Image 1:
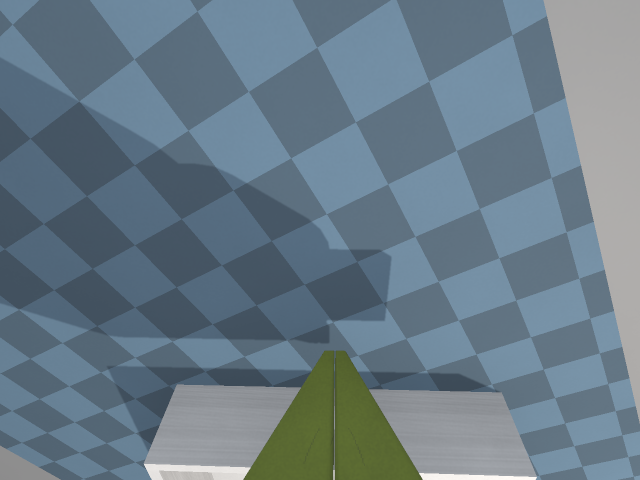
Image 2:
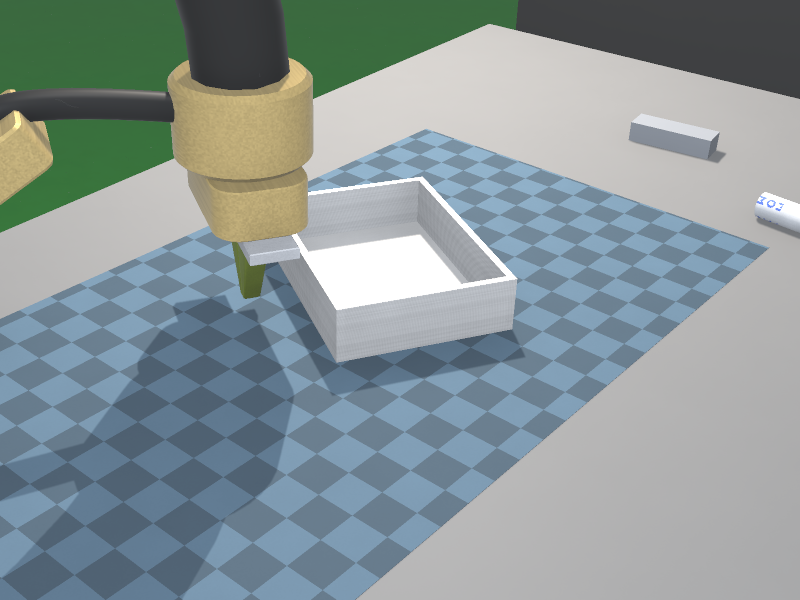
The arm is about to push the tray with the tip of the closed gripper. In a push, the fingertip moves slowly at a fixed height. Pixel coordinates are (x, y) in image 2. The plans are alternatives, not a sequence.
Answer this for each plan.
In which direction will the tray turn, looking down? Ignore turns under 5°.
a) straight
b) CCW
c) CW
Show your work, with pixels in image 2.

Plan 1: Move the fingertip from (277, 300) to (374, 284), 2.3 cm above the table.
Center of mass: (383, 268)
Looking along the push, its line passes 3.4 cm right of the center of mass.
Pushing on the right turns it counterclockwise.
Answer: b

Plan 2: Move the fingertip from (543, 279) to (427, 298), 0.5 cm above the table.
Center of mass: (383, 268)
Looking along the push, its line passes 2.8 cm left of the center of mass.
Pushing on the left turns it clockwise.
Answer: c

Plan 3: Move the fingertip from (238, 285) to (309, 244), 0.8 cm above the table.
Center of mass: (383, 268)
Looking along the push, its line passes 5.1 cm left of the center of mass.
Pushing on the left turns it clockwise.
Answer: c

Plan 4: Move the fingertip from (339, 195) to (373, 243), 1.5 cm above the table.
Center of mass: (383, 268)
Looking along the push, its line passes 0.1 cm left of the center of mass.
That leaves almost no lever to turn it.
Answer: a

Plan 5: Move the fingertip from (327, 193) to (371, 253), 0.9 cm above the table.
Center of mass: (383, 268)
The line of the push goes through the center of mass.
That leaves almost no lever to turn it.
Answer: a

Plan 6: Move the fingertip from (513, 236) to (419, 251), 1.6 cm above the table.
Center of mass: (383, 268)
Looking along the push, its line passes 0.2 cm right of the center of mass.
That leaves almost no lever to turn it.
Answer: a

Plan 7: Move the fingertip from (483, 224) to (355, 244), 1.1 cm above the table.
Center of mass: (383, 268)
Looking along the push, its line passes 2.9 cm right of the center of mass.
Pushing on the right turns it counterclockwise.
Answer: b

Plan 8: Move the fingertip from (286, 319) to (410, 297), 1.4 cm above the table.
Center of mass: (383, 268)
Looking along the push, its line passes 3.8 cm right of the center of mass.
Pushing on the right turns it counterclockwise.
Answer: b
